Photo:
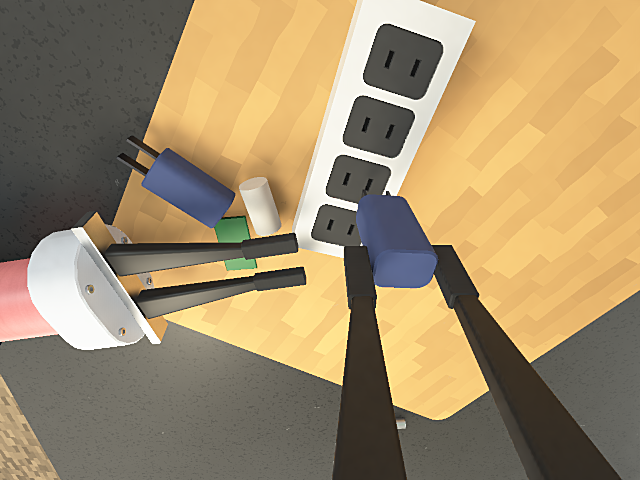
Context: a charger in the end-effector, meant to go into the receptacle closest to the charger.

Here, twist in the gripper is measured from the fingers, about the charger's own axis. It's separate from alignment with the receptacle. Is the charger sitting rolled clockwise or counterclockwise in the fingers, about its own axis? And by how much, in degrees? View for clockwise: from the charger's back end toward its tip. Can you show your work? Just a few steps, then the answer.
Across its tip, its midline runs from [361, 194] to [387, 196]
Square in the fingers, that would run from [361, 195] to [387, 194]
So it's rolled about 6° clockwise
=> Clockwise, 6 degrees

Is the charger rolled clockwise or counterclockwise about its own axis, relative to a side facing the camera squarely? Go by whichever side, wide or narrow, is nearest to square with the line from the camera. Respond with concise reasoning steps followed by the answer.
Across its tip, its midline runs from [361, 194] to [387, 196]
Square to the camera, that would run from [362, 200] to [387, 190]
So it's rolled about 29° clockwise
=> Clockwise

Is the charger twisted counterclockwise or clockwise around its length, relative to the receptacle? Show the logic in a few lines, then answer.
Across its tip, its midline runs from [361, 194] to [387, 196]
Matched to the receptacle, that would run from [362, 192] to [386, 198]
So it's rolled about 11° counterclockwise
=> Counterclockwise

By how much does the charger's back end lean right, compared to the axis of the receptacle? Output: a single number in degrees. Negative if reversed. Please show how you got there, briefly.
Tip at [374, 195]
50 mm back along its center line: [397, 251]
If it were straight, that would be at [392, 250]
The difference has a component of 3.8 px right
At about 2.49 px/mm, that's 3.8 / 2.49 = 1.5 mm
Its back end leans asin(1.5 / 50) = 2° that way, so its tip points left
=> 2

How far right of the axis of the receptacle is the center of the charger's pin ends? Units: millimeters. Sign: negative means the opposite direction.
6.5

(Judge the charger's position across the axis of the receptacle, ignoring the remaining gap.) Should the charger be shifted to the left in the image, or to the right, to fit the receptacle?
It should be shifted to the left.

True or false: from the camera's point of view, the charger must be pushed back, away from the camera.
False

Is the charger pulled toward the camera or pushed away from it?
pushed

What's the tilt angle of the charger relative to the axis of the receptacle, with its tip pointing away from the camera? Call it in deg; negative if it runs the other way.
-1
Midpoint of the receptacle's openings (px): [357, 182]
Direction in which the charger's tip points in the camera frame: [-0.06, -0.56, 0.82]
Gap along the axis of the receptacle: 8.3 mm
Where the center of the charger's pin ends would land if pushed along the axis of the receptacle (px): [372, 188]
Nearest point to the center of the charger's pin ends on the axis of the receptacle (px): [359, 188]
